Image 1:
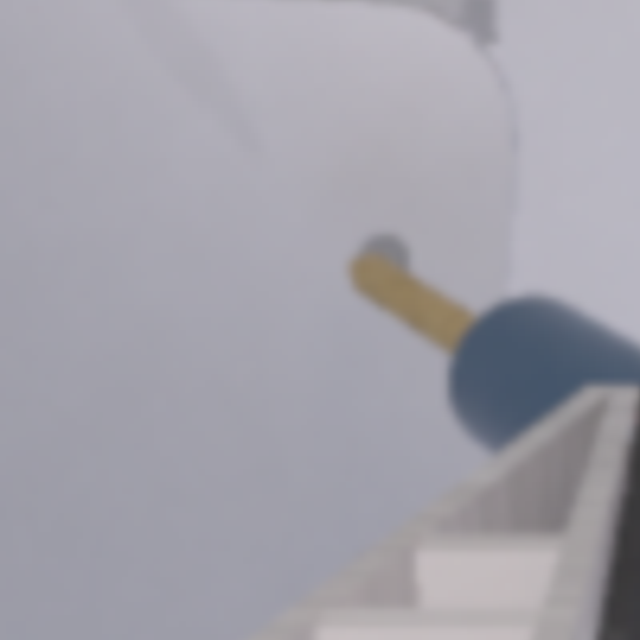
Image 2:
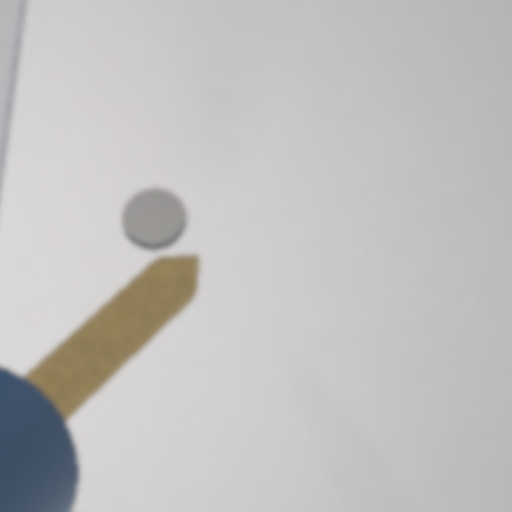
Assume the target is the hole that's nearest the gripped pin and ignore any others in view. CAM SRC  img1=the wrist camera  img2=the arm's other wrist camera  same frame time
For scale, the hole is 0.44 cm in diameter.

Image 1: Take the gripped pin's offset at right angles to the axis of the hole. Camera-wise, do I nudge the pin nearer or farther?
farther
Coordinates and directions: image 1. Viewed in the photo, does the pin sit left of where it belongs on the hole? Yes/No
Yes
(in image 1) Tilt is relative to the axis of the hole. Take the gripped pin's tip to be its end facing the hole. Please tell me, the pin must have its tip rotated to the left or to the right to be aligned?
To the right.
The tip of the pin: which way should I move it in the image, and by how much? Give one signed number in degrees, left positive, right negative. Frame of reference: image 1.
-19.9°
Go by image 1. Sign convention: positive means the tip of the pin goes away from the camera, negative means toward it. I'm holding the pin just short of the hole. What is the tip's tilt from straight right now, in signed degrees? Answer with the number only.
7.4
